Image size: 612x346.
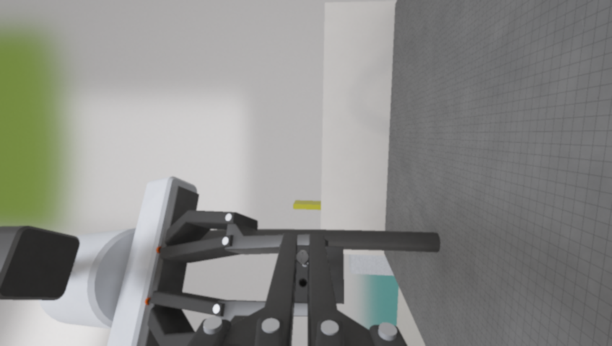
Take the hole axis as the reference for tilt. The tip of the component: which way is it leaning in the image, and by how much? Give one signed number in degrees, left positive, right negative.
-3°

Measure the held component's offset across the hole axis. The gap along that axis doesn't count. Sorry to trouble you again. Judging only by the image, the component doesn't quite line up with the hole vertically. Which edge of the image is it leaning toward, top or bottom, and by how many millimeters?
Top, 8.6 mm

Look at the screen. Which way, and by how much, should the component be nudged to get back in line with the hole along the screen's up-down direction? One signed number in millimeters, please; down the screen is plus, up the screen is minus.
+8.6 mm

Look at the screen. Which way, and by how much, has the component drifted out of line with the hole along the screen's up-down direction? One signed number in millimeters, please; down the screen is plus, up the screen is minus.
-8.6 mm

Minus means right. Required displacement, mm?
0.9 mm

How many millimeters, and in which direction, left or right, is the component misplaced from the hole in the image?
0.9 mm, right

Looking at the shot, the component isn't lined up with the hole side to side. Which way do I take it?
Left
